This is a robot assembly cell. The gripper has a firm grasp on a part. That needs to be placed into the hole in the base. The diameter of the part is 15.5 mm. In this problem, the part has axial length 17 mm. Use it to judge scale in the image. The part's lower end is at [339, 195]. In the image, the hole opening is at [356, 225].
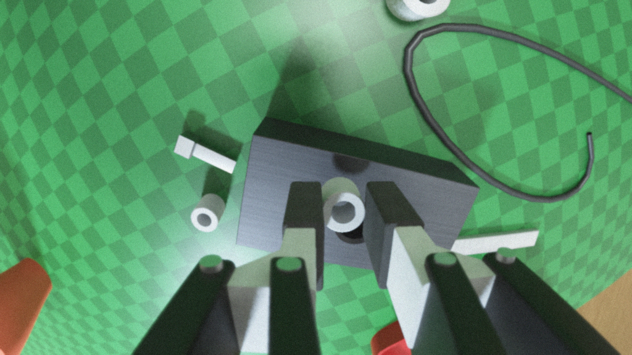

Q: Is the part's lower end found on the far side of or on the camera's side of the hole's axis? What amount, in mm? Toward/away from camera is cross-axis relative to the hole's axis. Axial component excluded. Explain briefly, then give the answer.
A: Leading end at [339, 195], hole at [356, 225]
Gap along the axis ≈ 9.5 mm
Pushed straight in, it lands at [337, 185]
Its miss has a component of 43.0 px towards the camera
Scale that way ≈ 1.99 px/mm
Offset = 43.0 / 1.99 = 21.6 mm
Answer: 21.6 mm to the camera's side
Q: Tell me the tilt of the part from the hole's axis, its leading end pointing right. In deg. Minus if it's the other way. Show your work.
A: Leading end at [339, 195]
10 mm back along its center line: [341, 205]
If it were straight, that would be at [341, 207]
The difference has a component of 1.0 px right
At about 2.72 px/mm, that's 1.0 / 2.72 = 0.4 mm
Its tail end leans asin(0.4 / 10) = 2° that way, so its leading end points left
Answer: -2
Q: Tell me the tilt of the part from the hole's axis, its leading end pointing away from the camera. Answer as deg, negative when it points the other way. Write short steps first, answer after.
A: Leading end at [339, 195]
10 mm back along its center line: [341, 205]
If it were straight, that would be at [341, 207]
The difference has a component of 2.4 px towards the camera
At about 2.38 px/mm, that's 2.4 / 2.38 = 1.0 mm
Its tail end leans asin(1.0 / 10) = 6° that way, so its leading end points away from the camera
Answer: +6
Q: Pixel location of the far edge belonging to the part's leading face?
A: [343, 213]
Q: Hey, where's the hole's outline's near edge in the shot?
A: [353, 210]
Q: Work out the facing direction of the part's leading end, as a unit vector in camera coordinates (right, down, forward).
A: [-0.01, -0.28, 0.96]
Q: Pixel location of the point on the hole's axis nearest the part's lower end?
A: [359, 237]
